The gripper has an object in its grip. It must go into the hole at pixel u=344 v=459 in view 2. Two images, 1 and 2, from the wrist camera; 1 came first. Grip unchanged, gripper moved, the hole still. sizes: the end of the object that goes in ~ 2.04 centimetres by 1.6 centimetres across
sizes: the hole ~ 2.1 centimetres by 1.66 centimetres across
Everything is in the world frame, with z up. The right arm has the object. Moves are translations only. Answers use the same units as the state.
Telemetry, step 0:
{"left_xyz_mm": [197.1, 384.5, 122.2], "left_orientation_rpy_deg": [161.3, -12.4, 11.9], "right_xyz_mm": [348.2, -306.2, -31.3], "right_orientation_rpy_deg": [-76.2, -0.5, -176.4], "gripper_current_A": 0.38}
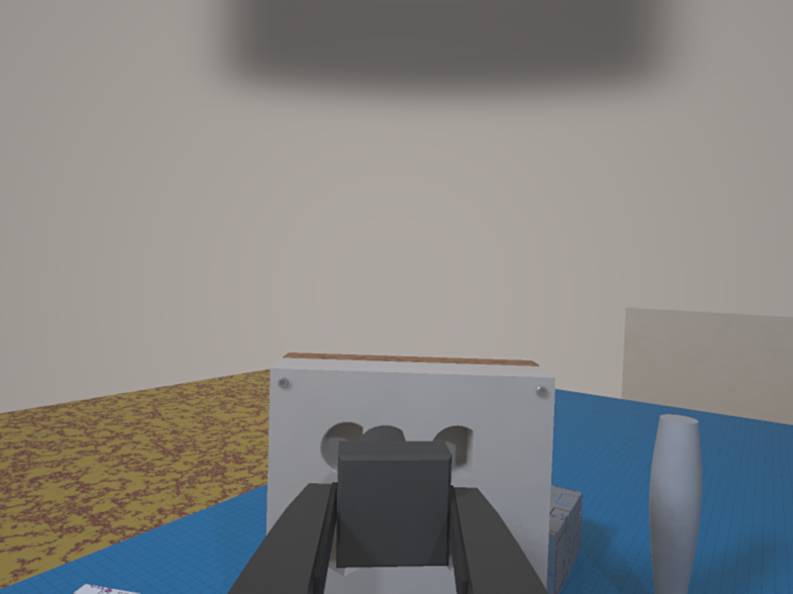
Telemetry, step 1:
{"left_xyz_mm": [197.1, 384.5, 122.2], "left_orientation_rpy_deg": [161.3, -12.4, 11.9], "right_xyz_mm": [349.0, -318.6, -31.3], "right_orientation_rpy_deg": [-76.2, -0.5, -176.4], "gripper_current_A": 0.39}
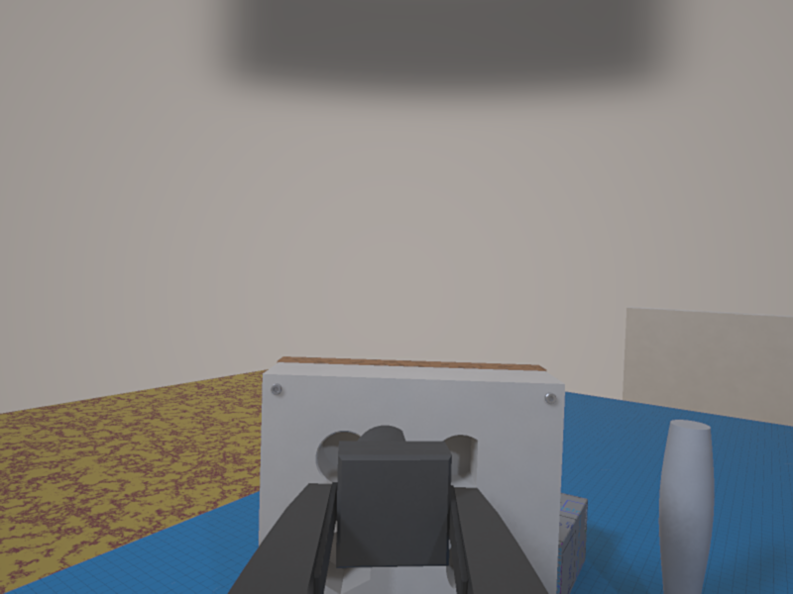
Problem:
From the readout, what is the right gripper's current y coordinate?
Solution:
-318.6
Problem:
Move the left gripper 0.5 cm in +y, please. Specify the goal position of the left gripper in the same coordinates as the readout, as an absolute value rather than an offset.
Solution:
[197.1, 389.5, 122.2]
